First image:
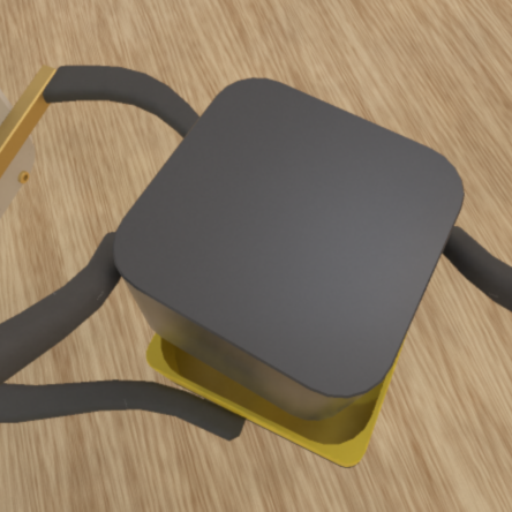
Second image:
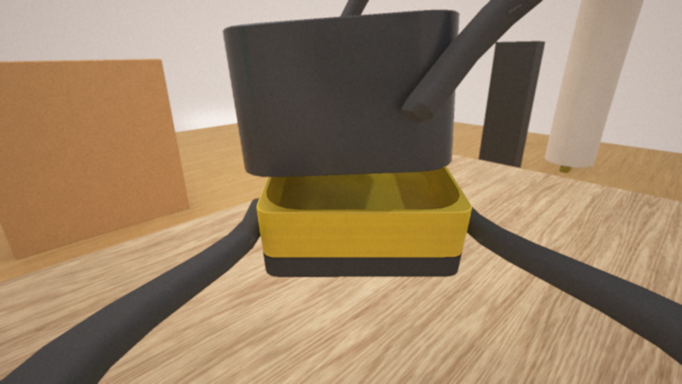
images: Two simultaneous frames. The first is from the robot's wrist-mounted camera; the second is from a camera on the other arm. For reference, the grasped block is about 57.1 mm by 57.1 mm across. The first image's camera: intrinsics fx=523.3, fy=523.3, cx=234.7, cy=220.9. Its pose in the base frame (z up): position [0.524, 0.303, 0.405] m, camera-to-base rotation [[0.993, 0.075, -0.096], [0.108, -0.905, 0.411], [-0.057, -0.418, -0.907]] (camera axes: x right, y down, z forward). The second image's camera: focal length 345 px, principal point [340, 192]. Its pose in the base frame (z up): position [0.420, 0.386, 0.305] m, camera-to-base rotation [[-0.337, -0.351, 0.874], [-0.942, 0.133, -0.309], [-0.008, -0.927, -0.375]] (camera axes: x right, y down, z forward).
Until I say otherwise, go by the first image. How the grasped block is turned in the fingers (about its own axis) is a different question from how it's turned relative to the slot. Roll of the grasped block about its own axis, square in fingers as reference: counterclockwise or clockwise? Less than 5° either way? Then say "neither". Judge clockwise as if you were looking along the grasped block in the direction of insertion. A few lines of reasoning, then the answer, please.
Across its leading end, its midline runs from [186, 226] to [382, 331]
Square in the fingers, that would run from [169, 278] to [390, 274]
So it's rolled about 31° clockwise
Answer: Clockwise
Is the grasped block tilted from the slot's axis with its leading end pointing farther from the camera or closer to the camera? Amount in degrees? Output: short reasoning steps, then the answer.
Leading end at [279, 276]
30 mm back along its center line: [290, 225]
If it were straight, that would be at [265, 224]
The difference has a component of 6.4 px closer to the camera
At about 4.27 px/mm, that's 6.4 / 4.27 = 1.5 mm
Its back end leans asin(1.5 / 30) = 3° that way, so its leading end points farther from the camera
Answer: Farther, 3°
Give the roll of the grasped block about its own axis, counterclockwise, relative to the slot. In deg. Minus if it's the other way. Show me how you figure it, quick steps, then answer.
Across its leading end, its midline runs from [186, 226] to [382, 331]
Matched to the slot, that would run from [182, 232] to [385, 324]
So it's rolled about 4° clockwise
Answer: -4
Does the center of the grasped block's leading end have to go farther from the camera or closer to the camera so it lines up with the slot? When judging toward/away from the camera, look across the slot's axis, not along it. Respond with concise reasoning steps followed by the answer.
The first image: leading end at [279, 276], slot at [289, 303]
The second image: leading end at [349, 148], slot at [359, 165]
Let g be the gap along the axis, d the offset away from the first image's camera, and s the offset to the right in the first image
s ≈ -0.5 mm
In the first image it looks 7.1 mm out along the axis: 0.33 g + 0.95 d + 0.01 s = 7.1
In the second image it looks 5.2 mm out along the axis: 0.91 g - 0.28 d + 0.32 s = 5.2
Solving: g = 7.4 mm, d = 4.9 mm
Answer: Closer
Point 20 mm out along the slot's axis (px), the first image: [281, 275]
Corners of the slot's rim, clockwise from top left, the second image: [287, 136], [425, 135], [470, 209], [259, 209]
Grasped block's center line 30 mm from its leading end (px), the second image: [344, 50]
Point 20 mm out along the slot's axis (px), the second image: [361, 107]
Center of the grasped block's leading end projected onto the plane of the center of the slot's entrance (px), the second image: [349, 169]
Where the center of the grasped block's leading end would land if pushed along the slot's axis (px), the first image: [282, 286]
